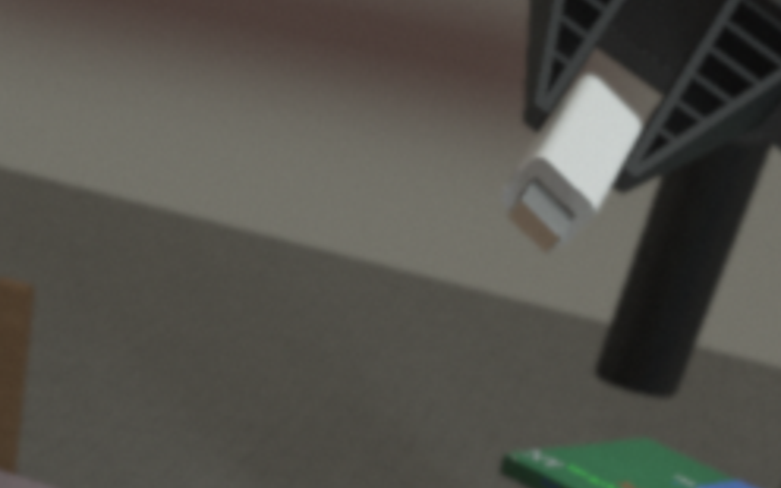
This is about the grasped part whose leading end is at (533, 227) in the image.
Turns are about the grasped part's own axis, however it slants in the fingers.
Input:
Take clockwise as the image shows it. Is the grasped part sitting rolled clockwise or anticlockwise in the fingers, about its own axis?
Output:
Clockwise
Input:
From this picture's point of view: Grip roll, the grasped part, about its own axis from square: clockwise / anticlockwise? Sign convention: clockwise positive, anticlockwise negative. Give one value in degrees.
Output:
+9.9
